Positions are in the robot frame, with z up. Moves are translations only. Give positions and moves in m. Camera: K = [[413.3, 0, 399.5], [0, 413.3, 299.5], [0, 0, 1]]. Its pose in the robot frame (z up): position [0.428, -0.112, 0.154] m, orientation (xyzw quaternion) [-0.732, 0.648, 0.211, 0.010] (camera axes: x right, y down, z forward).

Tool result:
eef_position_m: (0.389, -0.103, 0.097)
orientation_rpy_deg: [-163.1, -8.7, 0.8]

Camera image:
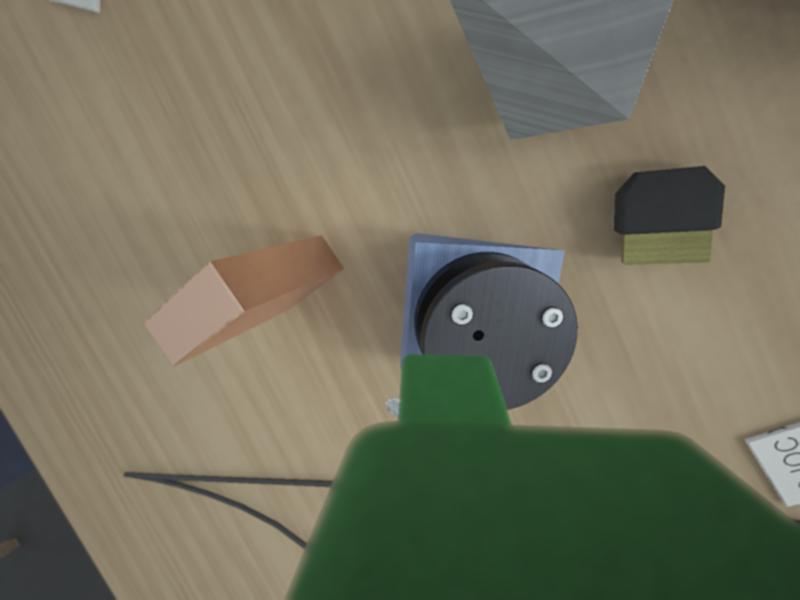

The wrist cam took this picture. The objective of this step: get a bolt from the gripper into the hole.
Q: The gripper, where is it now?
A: (0.389, -0.103, 0.097)
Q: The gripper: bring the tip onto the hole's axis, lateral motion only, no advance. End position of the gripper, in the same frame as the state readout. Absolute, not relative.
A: (0.388, -0.130, 0.084)
